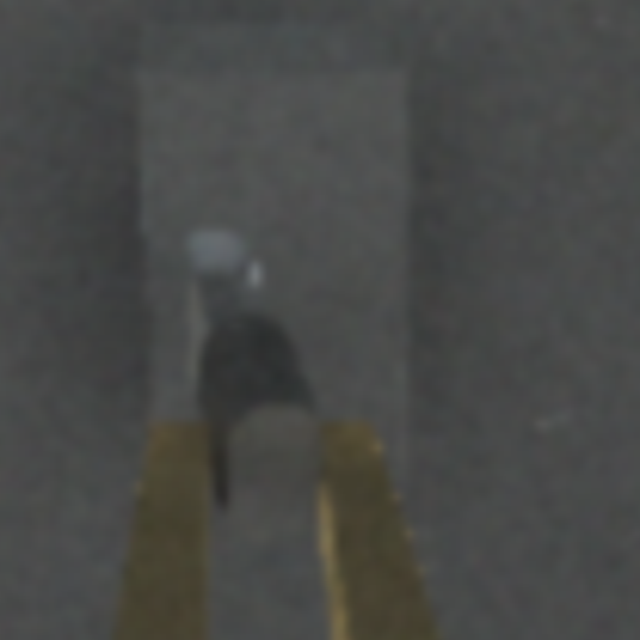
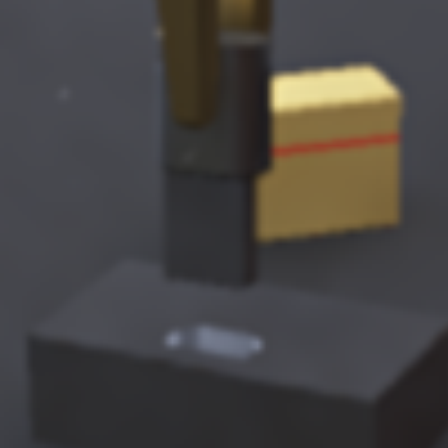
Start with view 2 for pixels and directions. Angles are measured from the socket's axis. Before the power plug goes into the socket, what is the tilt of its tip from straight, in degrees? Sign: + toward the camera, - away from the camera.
+8.0°
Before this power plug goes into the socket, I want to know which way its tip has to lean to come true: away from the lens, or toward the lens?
Away from the lens
